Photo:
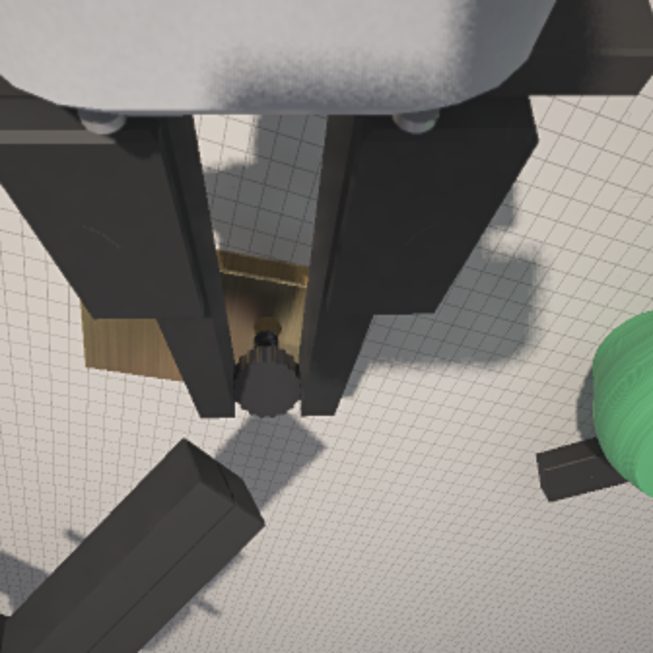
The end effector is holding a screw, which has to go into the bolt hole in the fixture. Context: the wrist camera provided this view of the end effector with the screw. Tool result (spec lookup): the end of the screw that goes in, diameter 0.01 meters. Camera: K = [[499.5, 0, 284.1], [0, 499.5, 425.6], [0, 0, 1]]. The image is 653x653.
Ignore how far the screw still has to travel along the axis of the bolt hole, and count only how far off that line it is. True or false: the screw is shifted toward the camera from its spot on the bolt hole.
False
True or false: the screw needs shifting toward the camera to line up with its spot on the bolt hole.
True
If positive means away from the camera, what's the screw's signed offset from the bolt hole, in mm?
+3.4 mm
